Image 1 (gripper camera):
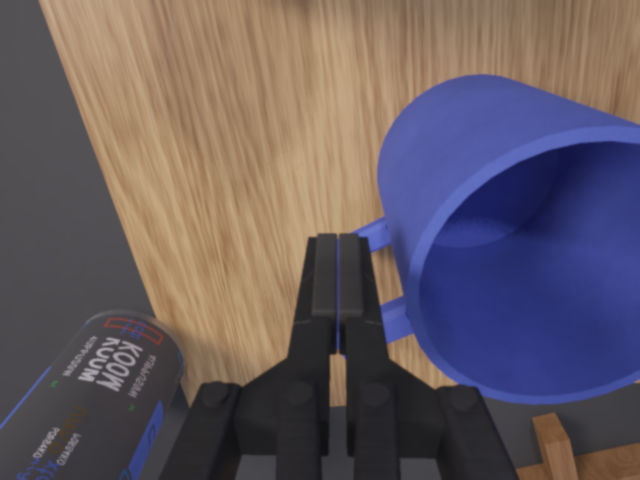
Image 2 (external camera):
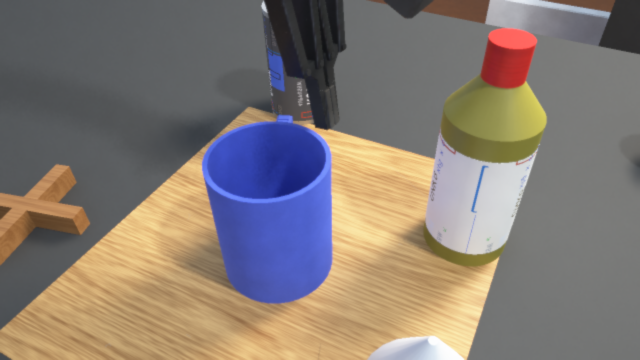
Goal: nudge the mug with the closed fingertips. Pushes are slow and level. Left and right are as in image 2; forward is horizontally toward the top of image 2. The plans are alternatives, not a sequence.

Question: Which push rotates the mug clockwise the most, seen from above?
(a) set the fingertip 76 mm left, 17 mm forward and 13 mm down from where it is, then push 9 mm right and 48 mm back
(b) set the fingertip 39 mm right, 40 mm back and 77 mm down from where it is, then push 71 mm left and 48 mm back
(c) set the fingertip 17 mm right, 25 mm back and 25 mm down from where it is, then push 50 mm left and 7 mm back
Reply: (b)
